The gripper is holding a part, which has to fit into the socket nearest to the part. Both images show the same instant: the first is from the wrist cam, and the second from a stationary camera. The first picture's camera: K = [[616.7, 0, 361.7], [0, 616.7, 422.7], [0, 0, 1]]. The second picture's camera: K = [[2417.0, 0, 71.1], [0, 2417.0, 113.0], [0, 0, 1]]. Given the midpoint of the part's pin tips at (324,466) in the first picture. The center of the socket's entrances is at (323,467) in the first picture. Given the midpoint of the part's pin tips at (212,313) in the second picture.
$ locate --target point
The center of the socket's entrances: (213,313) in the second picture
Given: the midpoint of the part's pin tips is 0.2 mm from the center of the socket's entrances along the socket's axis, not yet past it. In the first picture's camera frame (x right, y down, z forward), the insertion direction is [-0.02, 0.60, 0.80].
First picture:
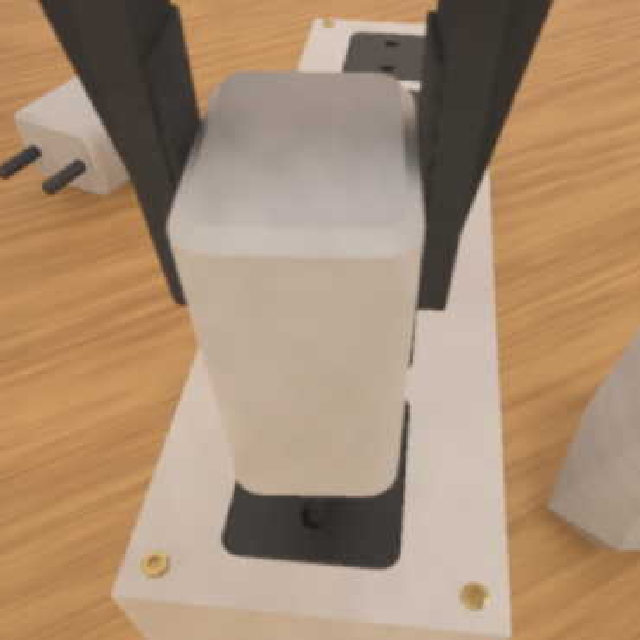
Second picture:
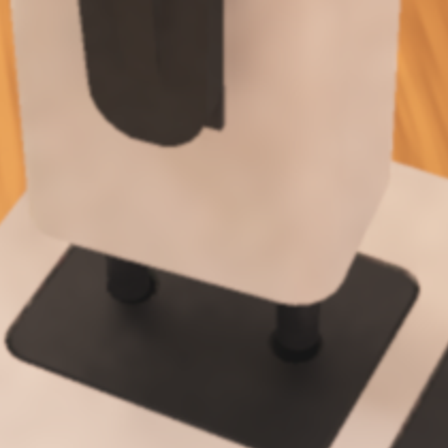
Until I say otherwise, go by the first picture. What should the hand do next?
Roll the part 5° clockwise, as seen from its back end. Then push it straight in.
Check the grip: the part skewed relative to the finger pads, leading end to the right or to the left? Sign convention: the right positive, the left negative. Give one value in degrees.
0
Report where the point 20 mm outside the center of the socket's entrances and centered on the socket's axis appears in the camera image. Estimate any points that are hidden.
(318,395)
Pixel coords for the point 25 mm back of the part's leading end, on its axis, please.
(318,372)
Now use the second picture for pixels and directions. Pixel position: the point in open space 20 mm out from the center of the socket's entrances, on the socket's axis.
(211,177)
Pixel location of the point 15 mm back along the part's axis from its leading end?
(210,212)
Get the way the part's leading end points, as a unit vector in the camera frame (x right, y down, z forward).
[0.05, 0.73, 0.68]
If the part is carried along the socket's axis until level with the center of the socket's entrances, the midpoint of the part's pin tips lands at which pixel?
(212,314)
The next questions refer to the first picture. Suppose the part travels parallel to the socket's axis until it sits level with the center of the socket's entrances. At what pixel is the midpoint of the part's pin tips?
(324,467)
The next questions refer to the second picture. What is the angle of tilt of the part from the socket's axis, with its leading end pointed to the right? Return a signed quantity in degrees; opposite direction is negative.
0
